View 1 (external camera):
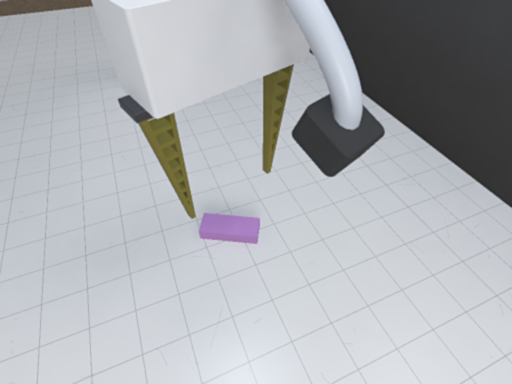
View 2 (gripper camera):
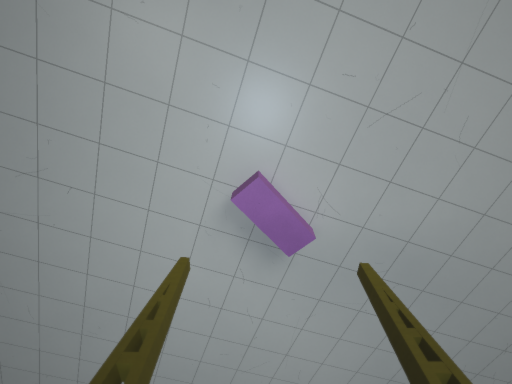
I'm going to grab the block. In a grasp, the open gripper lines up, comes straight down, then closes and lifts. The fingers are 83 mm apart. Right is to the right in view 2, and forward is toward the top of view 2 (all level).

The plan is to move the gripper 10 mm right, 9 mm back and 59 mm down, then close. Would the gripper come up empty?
No.

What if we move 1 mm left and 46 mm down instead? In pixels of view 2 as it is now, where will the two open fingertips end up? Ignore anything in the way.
[205, 217] and [331, 221]

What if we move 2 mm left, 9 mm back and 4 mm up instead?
[186, 282] and [354, 287]

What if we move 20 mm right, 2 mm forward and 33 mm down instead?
[235, 225] and [371, 229]

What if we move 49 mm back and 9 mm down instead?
[202, 317] and [339, 322]
